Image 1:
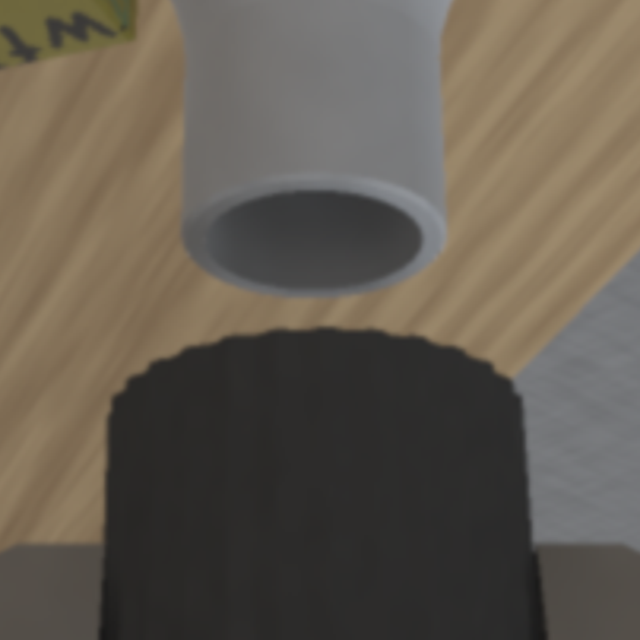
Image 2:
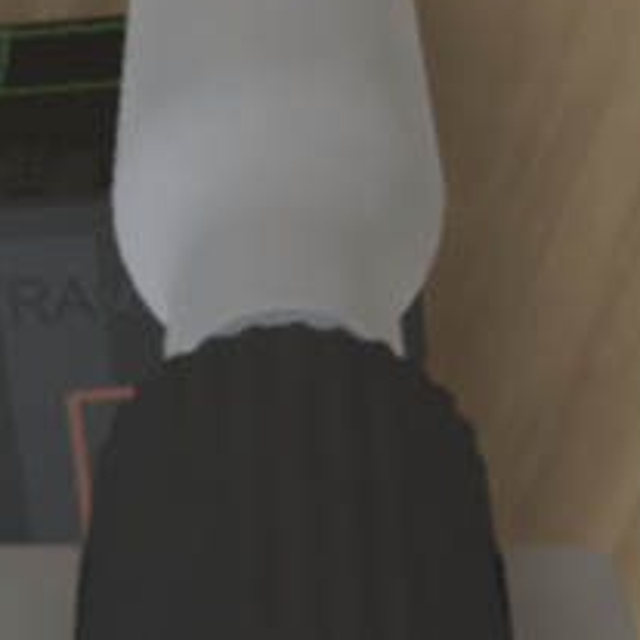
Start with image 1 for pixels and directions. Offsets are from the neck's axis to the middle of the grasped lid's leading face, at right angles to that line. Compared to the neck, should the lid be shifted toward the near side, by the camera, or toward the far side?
Toward the near side, 0.9 mm.
